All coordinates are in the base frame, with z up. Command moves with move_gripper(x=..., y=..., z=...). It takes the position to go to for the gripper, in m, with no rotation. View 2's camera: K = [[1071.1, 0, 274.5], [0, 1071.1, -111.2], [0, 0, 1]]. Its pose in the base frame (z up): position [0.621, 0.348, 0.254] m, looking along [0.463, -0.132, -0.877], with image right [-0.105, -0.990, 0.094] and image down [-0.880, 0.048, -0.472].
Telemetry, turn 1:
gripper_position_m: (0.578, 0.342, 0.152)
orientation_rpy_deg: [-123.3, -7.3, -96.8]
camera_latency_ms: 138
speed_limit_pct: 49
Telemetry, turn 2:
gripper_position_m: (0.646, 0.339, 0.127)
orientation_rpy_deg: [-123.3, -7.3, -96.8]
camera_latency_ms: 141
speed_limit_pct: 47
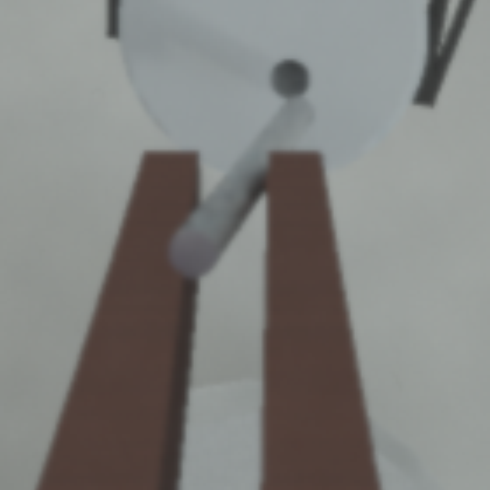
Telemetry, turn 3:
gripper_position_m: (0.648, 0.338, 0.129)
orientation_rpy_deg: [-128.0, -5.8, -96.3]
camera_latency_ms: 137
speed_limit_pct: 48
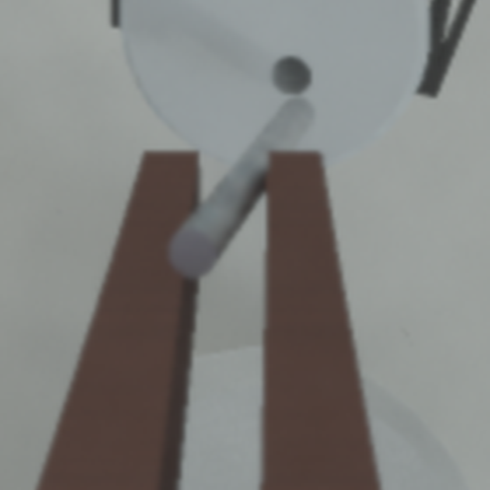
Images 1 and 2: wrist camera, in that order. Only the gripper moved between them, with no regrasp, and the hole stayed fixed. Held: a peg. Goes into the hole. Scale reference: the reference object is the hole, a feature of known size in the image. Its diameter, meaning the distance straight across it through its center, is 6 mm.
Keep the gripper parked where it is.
move_gripper(x=0.648, y=0.338, z=0.129)
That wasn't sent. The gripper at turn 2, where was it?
(0.646, 0.339, 0.127)
